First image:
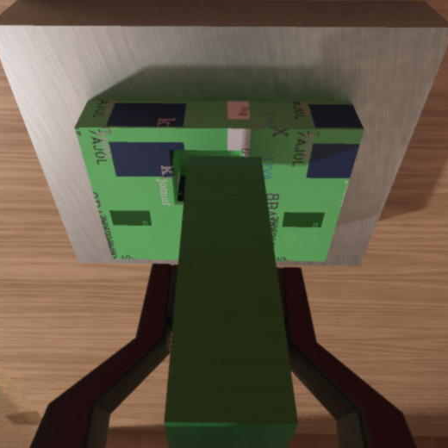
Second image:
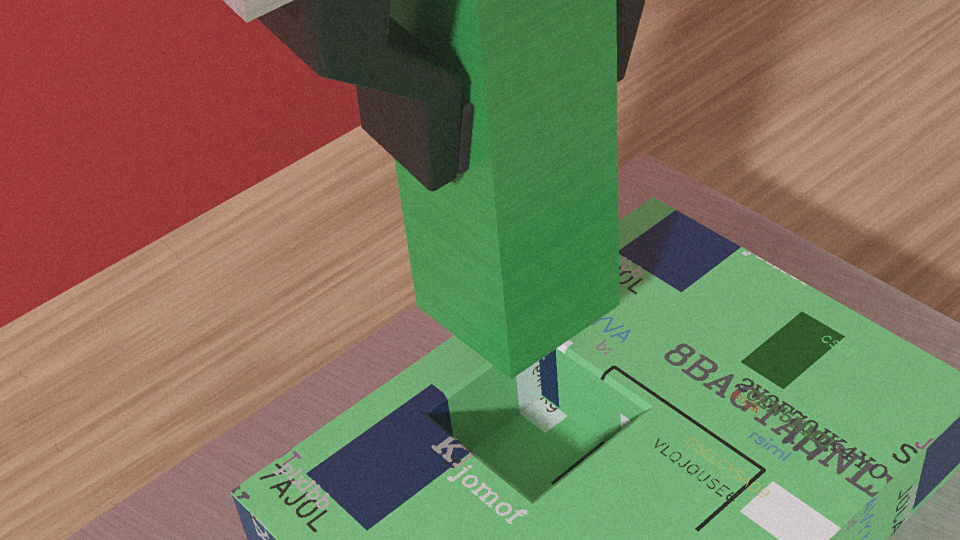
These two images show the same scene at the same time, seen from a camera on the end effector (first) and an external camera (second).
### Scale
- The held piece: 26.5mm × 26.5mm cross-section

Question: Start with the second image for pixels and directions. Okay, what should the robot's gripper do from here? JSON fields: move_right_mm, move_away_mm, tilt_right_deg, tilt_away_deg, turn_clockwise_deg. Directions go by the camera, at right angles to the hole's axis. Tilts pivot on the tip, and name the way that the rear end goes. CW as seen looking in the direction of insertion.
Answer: {"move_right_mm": 1.6, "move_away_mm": -12.0, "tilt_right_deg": 0, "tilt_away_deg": -1, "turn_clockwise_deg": -1}
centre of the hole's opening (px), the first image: (207, 178)
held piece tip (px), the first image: (223, 184)
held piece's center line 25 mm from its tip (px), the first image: (224, 232)
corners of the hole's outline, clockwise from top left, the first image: (171, 151), (242, 151), (240, 203), (176, 202)
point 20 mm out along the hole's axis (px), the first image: (206, 212)
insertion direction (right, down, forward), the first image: [0.01, -0.68, 0.73]
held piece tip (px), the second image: (517, 305)
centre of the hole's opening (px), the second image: (534, 408)
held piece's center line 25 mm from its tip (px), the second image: (508, 198)
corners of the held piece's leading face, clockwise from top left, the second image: (416, 306), (522, 239), (619, 304), (511, 379)
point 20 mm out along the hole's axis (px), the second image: (528, 332)
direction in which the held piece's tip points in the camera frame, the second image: [0.08, 0.75, 0.66]
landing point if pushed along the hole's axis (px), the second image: (522, 362)
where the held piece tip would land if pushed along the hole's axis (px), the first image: (223, 159)

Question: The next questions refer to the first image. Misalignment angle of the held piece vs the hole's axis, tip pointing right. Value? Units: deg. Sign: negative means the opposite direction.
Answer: -1

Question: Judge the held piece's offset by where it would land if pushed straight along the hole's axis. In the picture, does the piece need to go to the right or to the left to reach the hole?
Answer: It needs to go to the left.

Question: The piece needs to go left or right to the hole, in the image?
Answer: Left
